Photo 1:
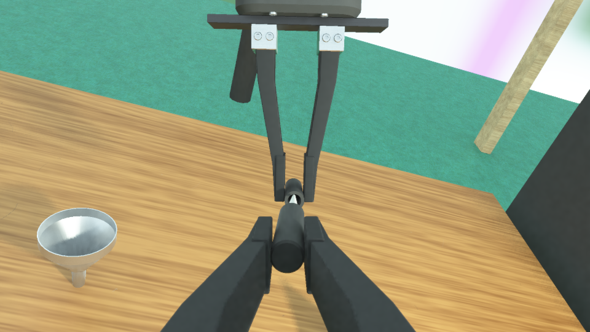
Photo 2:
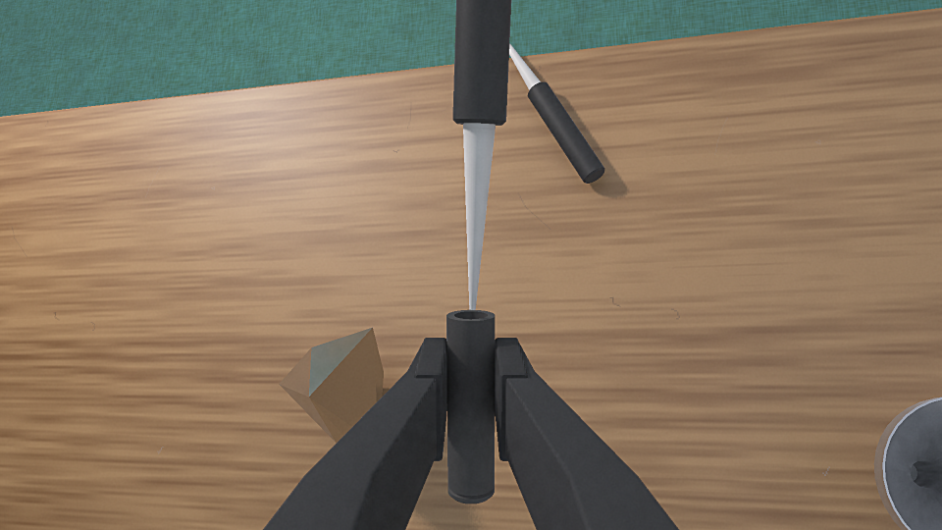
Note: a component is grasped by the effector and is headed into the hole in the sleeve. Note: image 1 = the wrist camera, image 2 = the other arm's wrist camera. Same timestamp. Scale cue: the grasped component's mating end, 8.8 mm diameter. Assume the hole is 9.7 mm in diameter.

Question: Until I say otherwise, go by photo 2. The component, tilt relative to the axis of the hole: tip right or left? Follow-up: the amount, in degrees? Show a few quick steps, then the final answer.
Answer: Tip at (472,309)
50 mm back along its center line: (479,128)
If it were straight, that would be at (472,128)
The difference has a component of 7.0 px right
At about 3.7 px/mm, that's 7.0 / 3.7 = 1.9 mm
Its tail end leans asin(1.9 / 50) = 2° that way, so its tip points left
So: left, 2 degrees

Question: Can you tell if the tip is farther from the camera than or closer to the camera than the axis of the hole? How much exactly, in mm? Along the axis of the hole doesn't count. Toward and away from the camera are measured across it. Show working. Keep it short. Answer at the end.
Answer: Photo 2: tip at (472,309), hole at (470,315)
Photo 1: tip at (293,195), hole at (294,200)
Let g be the gap along the axis, d the offset away from photo 2's camera, and s the offset to the right in photo 2
s ≈ 0.5 mm
In photo 2 it looks 1.7 mm out along the axis: 0.97 g + 0.23 d = 1.7
In photo 1 it looks -3.5 mm out along the axis: 0.22 g + 0.97 d - 0.09 s = -3.5
Solving: g = 2.7 mm, d = -4.2 mm
So: closer, 4.2 mm

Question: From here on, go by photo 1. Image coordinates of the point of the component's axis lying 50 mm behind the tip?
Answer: (291,214)

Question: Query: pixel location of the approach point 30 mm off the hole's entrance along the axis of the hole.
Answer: (295,211)

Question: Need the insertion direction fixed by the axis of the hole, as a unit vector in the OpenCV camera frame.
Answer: [-0.02, -0.14, 0.99]

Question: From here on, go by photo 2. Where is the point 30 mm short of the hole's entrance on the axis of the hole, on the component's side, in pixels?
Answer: (470,211)

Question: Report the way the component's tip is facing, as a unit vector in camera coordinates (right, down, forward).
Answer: [-0.04, 0.99, 0.15]

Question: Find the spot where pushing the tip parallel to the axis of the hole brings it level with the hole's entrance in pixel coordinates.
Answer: (472,318)

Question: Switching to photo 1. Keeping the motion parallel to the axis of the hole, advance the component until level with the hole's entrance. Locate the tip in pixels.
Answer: (293,195)
